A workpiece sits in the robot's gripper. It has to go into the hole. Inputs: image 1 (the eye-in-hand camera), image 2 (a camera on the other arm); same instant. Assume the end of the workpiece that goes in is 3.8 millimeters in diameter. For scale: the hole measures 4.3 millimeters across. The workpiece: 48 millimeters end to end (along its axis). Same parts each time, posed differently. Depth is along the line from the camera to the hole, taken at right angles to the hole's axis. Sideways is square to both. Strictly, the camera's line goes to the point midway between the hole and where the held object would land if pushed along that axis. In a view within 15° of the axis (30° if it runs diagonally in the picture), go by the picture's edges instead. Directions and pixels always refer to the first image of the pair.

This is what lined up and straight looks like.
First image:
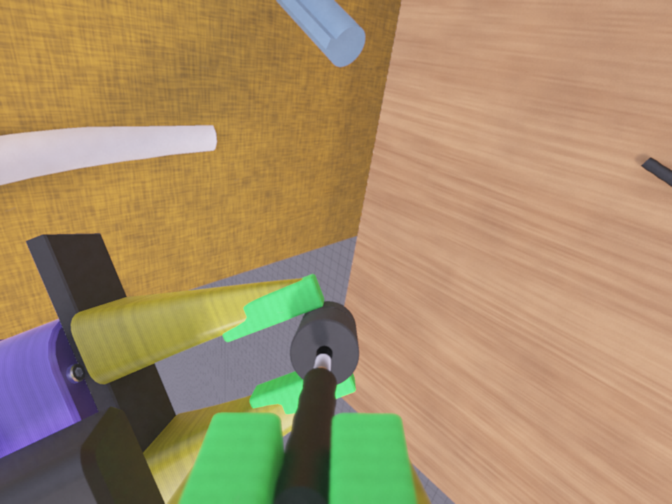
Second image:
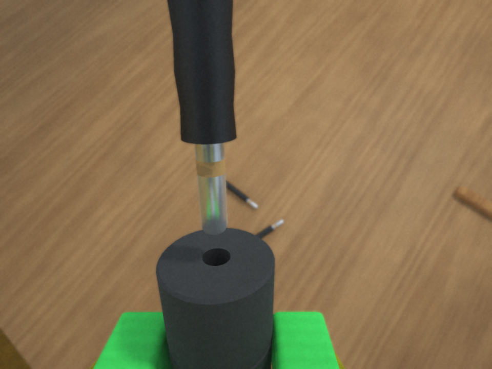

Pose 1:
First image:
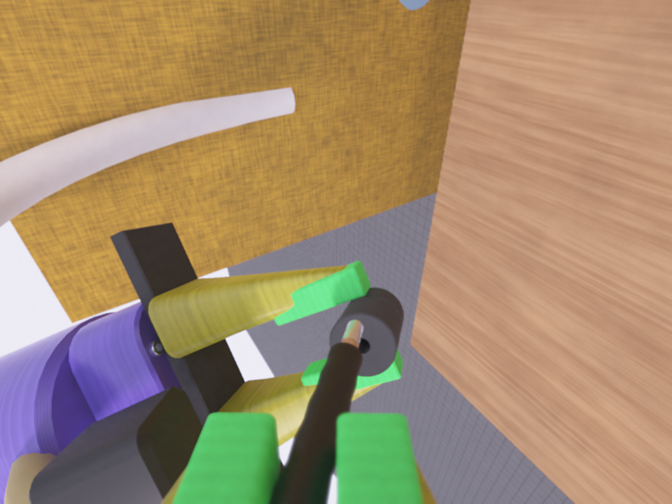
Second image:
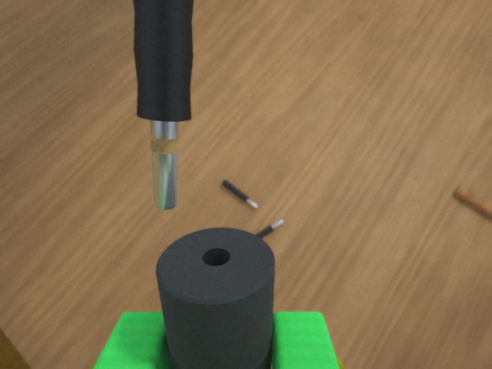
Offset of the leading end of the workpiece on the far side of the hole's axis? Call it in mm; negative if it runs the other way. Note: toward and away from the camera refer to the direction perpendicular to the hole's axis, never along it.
-7.5

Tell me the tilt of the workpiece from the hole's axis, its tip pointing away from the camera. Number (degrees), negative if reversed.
-5
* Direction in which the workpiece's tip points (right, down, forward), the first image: [0.20, -0.29, 0.93]

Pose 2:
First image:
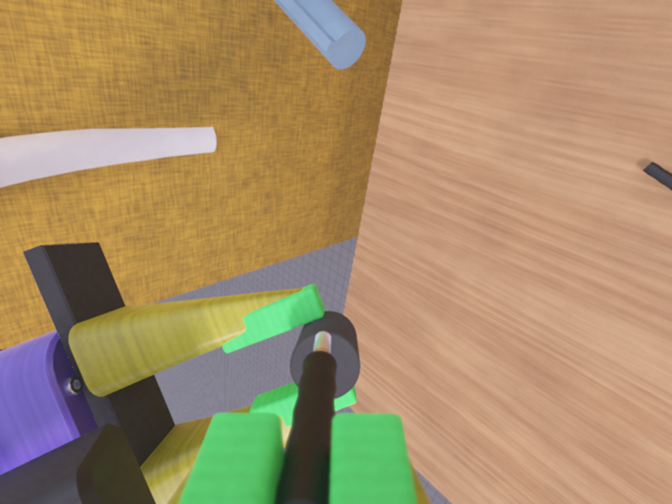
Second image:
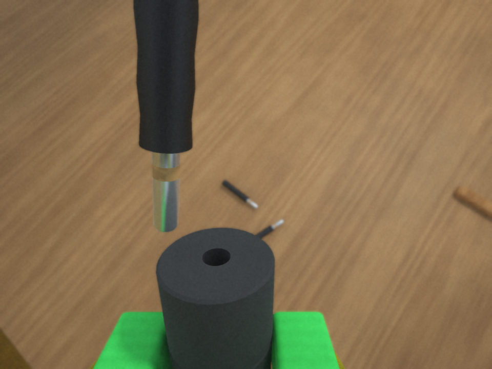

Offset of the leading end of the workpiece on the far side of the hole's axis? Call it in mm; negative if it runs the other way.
-8.3

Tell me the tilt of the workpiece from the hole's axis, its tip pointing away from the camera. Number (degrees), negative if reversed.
-8
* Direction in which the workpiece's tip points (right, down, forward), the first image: [0.02, -0.21, 0.98]

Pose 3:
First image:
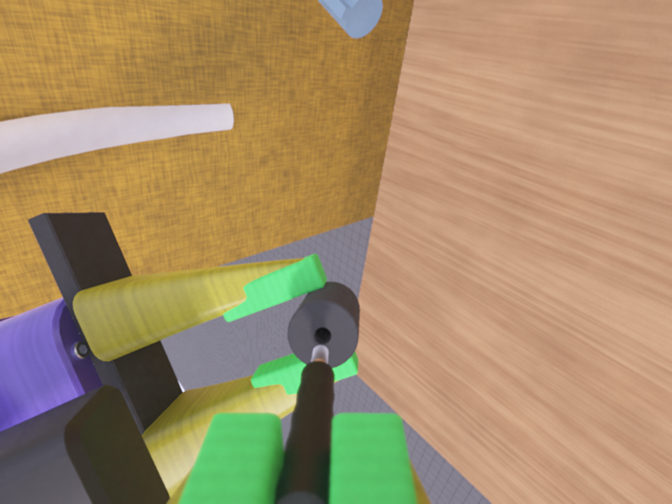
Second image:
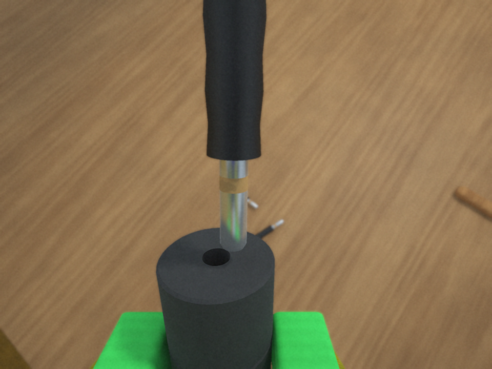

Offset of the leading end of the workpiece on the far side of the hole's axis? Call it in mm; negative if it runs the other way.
2.9
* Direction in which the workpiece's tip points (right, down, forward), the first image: [0.00, -0.12, 0.99]
